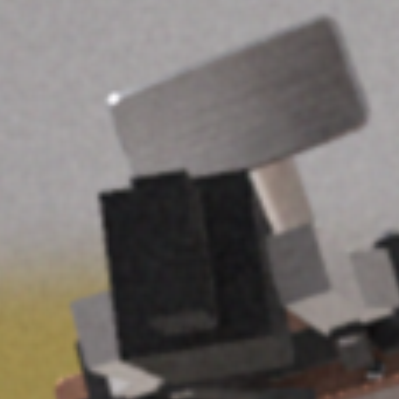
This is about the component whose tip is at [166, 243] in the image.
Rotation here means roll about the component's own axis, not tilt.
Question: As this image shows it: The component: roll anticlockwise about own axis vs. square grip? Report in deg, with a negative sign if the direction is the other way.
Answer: -8
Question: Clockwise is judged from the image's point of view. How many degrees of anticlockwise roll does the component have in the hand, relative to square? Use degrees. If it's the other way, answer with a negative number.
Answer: -8
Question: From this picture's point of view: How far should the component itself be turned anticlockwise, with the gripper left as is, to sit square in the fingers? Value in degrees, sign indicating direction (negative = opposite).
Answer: 8
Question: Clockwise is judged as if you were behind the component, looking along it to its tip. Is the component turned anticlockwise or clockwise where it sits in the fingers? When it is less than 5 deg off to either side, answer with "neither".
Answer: anticlockwise
